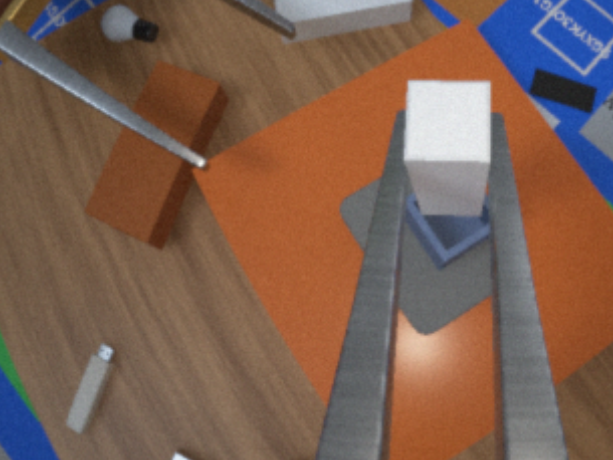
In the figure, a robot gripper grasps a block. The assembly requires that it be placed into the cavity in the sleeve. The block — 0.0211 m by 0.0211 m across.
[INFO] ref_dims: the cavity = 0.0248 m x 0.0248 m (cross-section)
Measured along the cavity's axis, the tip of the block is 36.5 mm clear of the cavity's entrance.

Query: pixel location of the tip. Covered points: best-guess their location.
(451, 187)
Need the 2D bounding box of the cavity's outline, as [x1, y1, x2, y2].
[413, 172, 495, 251]
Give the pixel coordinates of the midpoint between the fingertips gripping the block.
(449, 123)
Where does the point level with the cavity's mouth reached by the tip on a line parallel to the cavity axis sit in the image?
(443, 210)
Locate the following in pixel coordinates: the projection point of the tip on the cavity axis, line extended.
(464, 188)
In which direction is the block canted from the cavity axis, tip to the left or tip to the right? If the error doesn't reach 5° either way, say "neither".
right
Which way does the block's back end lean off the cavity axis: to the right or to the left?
left
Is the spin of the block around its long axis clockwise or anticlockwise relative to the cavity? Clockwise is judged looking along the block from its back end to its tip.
clockwise
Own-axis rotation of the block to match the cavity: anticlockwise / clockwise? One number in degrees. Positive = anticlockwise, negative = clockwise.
35.2
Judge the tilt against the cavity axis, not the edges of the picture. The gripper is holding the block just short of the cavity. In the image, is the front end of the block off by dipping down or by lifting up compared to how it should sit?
up
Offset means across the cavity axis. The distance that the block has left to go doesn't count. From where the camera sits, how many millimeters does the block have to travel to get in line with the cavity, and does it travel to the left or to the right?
4.6 mm, to the right
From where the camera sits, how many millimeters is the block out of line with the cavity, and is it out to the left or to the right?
4.6 mm, to the left
